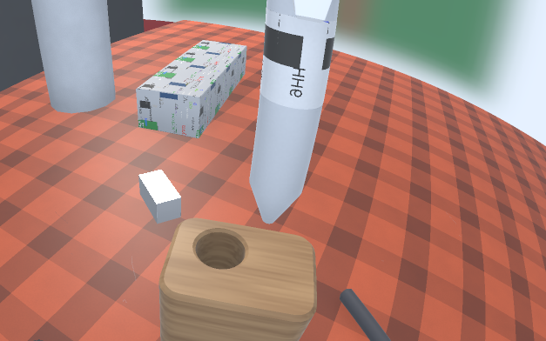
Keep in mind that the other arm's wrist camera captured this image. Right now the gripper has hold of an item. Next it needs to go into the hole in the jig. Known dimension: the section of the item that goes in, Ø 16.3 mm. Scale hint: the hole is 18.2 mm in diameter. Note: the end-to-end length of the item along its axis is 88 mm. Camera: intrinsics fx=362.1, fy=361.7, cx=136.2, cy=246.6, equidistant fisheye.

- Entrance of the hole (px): (220, 247)
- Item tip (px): (268, 219)
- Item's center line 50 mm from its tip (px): (295, 70)
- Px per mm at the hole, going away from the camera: 2.0
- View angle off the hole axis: 44°
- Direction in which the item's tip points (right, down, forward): [0.08, 0.67, 0.74]
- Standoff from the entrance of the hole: 17.0 mm
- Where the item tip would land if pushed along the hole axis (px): (259, 254)
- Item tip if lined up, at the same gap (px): (225, 211)

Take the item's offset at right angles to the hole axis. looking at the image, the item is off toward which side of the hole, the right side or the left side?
the right side

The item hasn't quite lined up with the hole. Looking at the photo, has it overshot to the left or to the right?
It has overshot to the right.

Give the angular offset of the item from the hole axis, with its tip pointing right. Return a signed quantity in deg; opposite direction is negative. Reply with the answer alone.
1

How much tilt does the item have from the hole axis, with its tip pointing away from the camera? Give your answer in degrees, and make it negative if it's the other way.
1
